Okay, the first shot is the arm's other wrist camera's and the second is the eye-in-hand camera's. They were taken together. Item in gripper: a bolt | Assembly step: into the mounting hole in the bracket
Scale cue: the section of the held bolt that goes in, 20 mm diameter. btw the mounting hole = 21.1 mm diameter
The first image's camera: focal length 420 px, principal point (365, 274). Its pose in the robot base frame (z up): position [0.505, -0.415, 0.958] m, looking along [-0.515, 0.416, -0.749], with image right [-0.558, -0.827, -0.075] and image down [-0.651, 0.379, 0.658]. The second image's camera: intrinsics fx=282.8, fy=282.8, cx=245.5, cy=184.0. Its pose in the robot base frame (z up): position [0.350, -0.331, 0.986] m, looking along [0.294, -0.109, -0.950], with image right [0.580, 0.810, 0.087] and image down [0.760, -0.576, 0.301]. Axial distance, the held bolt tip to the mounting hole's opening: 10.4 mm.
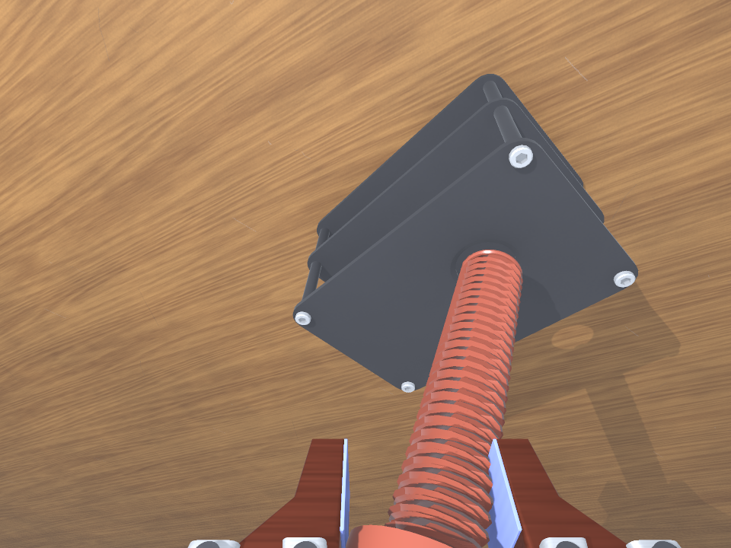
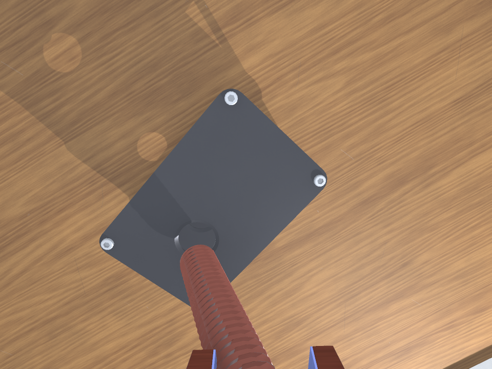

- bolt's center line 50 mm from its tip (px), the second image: (224, 327)
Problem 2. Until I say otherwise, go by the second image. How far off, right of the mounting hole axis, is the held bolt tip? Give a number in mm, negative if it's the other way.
2.0
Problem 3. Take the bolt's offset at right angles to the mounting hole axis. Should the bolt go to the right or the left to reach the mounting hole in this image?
The left
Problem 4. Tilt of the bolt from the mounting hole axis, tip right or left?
left
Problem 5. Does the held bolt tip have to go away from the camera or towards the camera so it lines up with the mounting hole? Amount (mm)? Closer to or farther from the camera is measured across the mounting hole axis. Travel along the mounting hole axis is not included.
towards, 6.4 mm
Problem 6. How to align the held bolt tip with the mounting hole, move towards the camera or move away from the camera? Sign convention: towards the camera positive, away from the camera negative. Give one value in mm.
6.4
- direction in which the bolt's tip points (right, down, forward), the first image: [0.34, -0.62, 0.70]
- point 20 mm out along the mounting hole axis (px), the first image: (494, 307)
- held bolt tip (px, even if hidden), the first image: (491, 272)
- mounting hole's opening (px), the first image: (485, 267)
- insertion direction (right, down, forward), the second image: [-0.09, -0.30, 0.95]
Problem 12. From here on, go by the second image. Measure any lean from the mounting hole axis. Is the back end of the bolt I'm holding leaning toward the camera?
Yes.
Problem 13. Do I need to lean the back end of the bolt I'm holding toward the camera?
No.
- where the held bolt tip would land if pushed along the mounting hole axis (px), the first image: (487, 252)
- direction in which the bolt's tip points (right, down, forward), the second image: [-0.35, -0.27, 0.89]
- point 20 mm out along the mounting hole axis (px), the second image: (193, 259)
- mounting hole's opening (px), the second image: (196, 240)
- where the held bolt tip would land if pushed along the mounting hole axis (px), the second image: (199, 250)
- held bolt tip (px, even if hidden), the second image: (197, 260)
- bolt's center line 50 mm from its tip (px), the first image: (464, 398)
